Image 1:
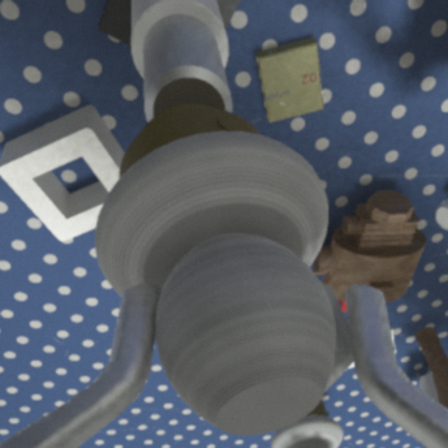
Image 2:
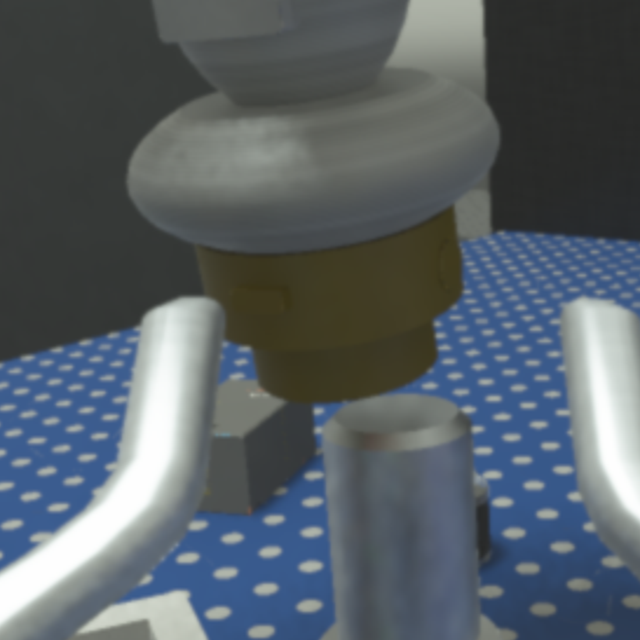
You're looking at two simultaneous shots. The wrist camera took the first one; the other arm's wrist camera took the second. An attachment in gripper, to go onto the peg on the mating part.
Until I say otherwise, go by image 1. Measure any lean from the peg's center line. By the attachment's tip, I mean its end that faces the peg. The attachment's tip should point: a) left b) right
b
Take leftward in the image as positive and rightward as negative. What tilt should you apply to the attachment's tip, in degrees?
-6°
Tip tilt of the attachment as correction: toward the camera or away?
As correction, the tip should be tilted 5° away from the camera.
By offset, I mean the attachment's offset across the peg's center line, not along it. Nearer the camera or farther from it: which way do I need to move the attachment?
Nearer the camera.
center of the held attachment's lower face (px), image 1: [188, 151]
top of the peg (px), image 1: [189, 112]
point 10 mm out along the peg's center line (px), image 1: [192, 133]
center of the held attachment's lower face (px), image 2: [347, 366]
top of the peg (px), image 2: [395, 412]
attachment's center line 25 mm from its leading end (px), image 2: [322, 203]
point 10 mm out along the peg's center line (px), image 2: [392, 348]
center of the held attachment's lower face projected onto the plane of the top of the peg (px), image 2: [351, 412]
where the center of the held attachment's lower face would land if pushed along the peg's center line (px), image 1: [186, 137]
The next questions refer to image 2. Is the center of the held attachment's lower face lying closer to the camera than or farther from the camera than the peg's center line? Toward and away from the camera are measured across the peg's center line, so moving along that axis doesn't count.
farther
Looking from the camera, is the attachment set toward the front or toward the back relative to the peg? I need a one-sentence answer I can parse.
It is set toward the back.
